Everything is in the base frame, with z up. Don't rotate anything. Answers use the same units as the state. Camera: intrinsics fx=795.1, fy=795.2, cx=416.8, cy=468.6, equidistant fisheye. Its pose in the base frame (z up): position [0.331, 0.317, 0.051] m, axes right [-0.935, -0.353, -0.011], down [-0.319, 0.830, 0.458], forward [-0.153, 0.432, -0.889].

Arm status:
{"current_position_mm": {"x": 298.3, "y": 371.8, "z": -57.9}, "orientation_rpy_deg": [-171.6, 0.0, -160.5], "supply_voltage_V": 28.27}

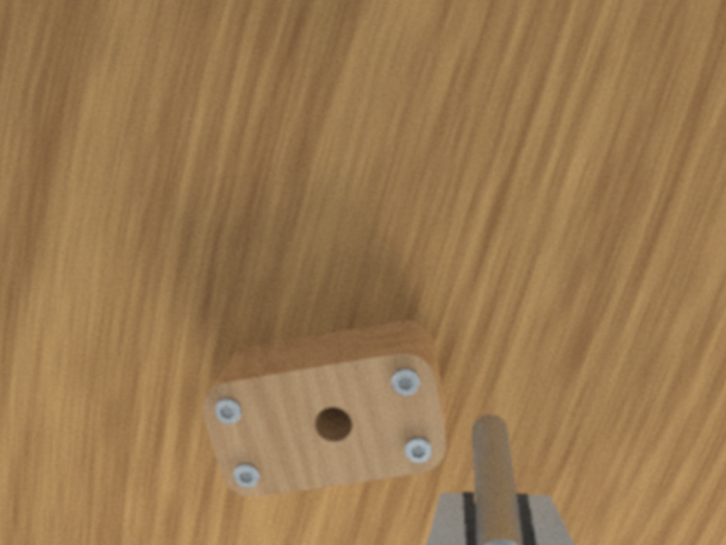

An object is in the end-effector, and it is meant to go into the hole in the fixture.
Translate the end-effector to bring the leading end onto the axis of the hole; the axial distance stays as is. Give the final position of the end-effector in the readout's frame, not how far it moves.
{"x": 325.3, "y": 384.4, "z": -57.9}

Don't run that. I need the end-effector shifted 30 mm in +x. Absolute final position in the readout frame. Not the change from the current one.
{"x": 328.3, "y": 371.8, "z": -57.9}
